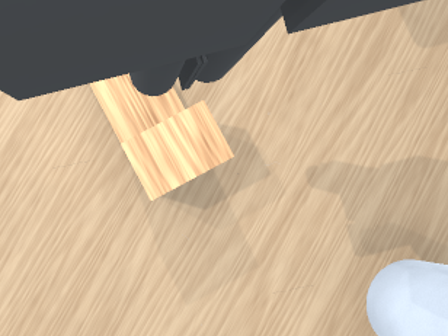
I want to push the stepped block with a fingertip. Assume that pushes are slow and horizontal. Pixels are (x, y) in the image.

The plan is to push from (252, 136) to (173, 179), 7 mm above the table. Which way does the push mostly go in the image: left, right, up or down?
left

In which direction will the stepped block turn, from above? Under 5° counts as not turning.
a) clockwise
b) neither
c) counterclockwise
a
